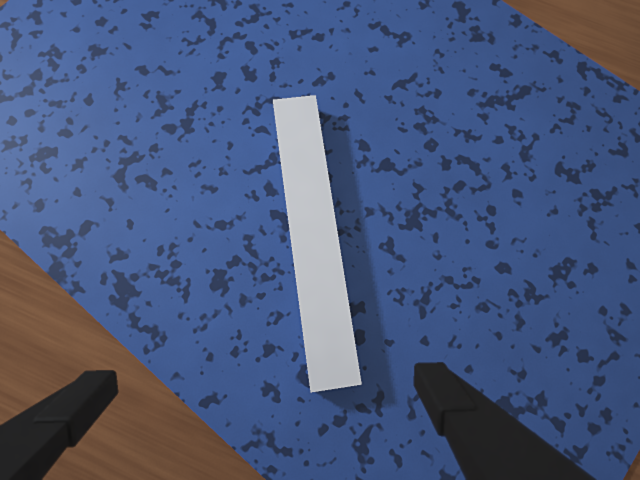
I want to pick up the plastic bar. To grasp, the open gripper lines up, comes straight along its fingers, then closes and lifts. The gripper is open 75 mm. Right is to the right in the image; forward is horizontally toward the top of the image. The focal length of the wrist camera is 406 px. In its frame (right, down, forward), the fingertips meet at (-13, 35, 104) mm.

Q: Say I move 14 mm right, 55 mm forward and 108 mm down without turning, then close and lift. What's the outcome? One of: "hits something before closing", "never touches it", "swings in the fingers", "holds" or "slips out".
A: holds

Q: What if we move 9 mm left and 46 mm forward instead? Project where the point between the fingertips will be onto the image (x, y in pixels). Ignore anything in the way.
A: (239, 206)

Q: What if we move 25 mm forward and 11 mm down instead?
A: (273, 287)
